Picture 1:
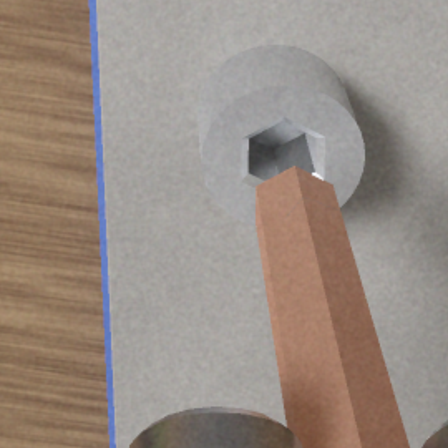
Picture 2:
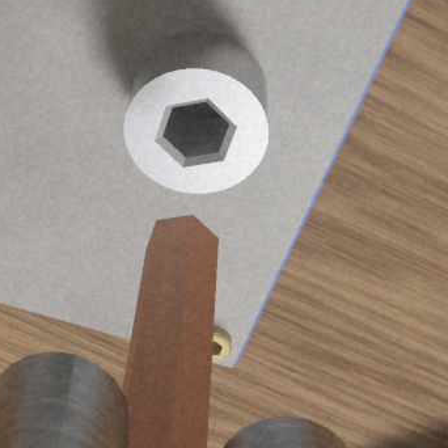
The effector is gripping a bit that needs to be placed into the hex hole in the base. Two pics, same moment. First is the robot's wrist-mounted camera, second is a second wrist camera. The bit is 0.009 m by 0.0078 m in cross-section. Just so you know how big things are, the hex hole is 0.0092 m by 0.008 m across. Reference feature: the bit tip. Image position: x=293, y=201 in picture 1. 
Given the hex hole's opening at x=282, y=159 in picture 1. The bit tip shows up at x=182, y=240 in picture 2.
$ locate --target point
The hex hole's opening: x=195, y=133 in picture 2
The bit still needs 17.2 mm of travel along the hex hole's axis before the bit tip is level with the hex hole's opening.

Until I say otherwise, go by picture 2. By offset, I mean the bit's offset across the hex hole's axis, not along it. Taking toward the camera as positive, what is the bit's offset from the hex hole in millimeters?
-4.9 mm
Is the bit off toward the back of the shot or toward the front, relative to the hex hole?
Toward the back
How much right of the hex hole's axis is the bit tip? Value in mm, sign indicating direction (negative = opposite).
-0.1
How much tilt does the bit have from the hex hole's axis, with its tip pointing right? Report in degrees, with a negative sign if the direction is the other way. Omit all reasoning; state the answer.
0
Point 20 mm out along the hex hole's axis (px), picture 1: x=304, y=257
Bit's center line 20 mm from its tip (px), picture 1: x=321, y=327
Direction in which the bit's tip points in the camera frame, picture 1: [0.01, -0.33, 0.94]
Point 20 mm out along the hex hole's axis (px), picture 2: x=185, y=222
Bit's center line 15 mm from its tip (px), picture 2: x=172, y=326
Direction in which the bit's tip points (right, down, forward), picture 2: [0.12, -0.54, 0.84]
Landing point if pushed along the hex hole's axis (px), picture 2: x=191, y=164
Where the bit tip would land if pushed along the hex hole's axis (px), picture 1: x=276, y=123
